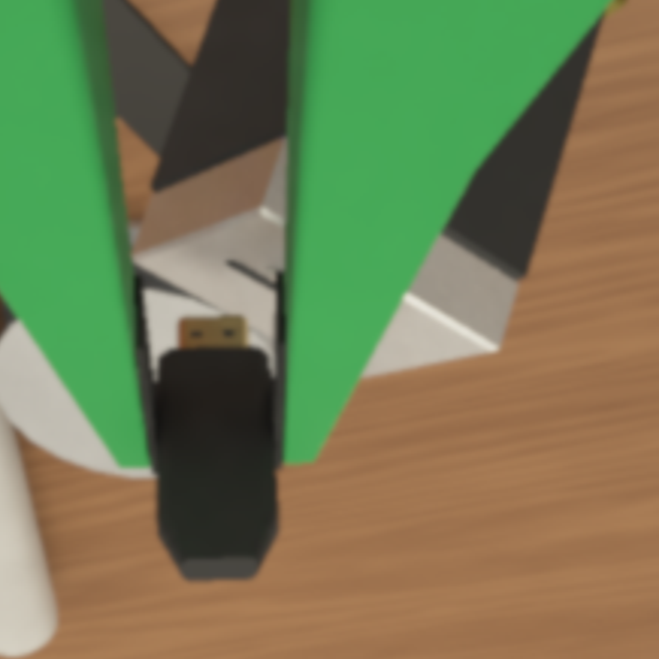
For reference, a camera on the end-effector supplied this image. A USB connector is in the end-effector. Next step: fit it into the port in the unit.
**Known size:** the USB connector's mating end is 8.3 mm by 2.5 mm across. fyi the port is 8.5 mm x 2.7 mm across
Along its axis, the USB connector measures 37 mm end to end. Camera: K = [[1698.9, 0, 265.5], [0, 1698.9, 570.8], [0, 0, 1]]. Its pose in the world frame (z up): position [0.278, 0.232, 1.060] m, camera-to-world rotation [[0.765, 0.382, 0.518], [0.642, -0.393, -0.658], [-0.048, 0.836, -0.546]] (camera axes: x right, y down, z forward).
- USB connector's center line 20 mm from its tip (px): (216, 448)

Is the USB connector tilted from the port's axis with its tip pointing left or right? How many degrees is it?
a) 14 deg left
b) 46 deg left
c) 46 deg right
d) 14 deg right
a

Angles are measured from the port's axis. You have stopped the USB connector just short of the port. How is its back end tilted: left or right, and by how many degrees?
Right, 14°
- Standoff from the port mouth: 8 mm
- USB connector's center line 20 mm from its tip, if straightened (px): (159, 479)

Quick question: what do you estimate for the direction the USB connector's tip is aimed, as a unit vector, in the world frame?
[-0.01, -0.13, -0.99]
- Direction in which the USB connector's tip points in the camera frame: [-0.04, -0.78, 0.62]
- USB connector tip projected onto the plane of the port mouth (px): (232, 263)
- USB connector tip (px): (212, 321)
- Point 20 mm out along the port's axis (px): (203, 430)

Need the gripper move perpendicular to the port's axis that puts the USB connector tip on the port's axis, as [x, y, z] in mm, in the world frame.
[3.3, 0.2, 0.0]

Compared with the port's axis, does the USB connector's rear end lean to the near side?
Yes

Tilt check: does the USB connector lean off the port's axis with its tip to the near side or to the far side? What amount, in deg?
29 deg to the far side

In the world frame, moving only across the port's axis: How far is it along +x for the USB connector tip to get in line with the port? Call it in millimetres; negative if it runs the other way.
3
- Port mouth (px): (255, 276)

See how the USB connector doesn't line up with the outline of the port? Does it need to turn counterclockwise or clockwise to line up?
clockwise

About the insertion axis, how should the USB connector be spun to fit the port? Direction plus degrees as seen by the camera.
CW 38°
